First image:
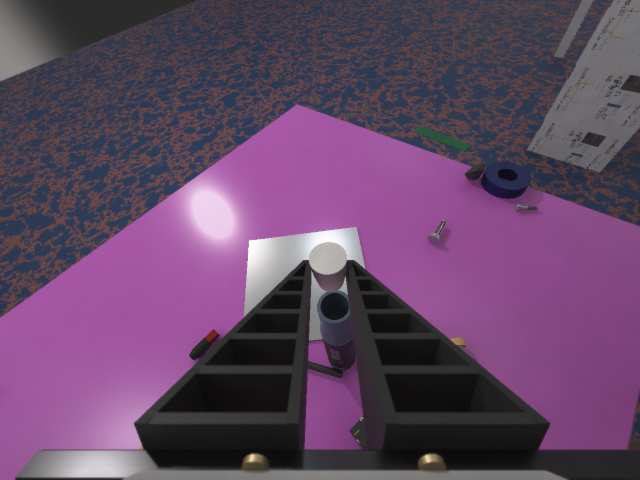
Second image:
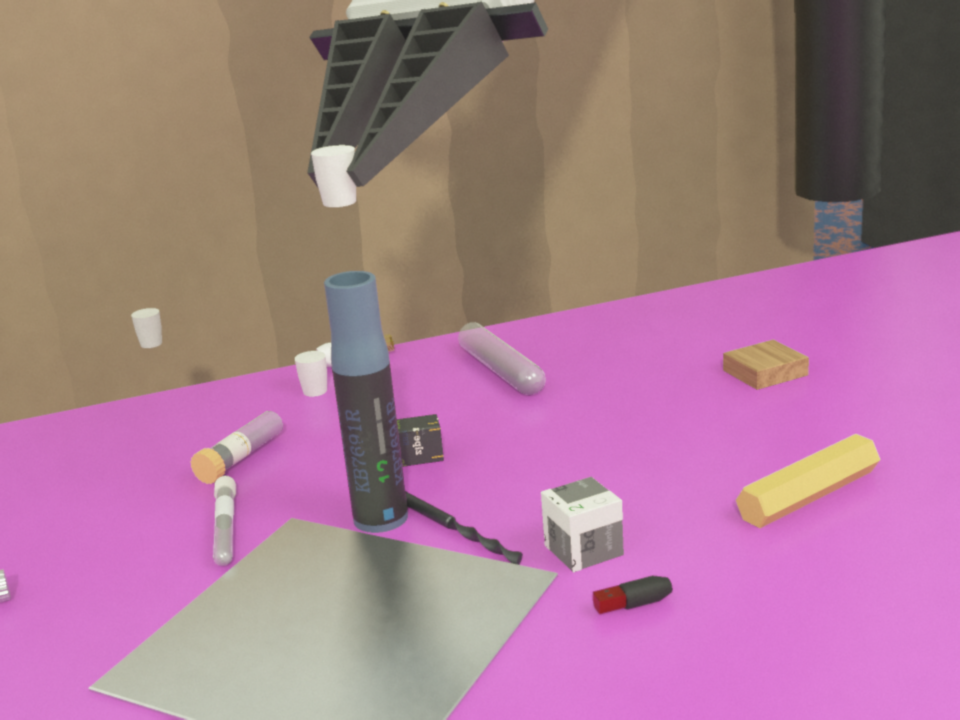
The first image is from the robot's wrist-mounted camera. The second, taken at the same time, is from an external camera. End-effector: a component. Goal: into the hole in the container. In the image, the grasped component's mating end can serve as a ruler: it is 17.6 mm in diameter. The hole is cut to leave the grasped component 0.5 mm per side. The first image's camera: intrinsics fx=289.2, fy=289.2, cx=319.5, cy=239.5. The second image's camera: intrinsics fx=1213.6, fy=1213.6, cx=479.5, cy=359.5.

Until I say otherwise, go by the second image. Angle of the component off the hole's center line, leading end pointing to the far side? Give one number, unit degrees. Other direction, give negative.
0
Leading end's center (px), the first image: (330, 280)
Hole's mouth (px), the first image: (334, 306)
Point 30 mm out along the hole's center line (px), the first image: (331, 284)
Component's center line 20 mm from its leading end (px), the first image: (328, 260)
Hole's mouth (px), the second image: (349, 279)
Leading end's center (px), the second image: (339, 202)
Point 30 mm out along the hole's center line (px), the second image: (341, 214)
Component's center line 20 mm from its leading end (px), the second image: (333, 157)
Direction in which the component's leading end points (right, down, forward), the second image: [0.08, 0.92, 0.39]
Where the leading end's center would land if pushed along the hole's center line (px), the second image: (349, 279)
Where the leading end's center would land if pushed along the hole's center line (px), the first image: (334, 306)
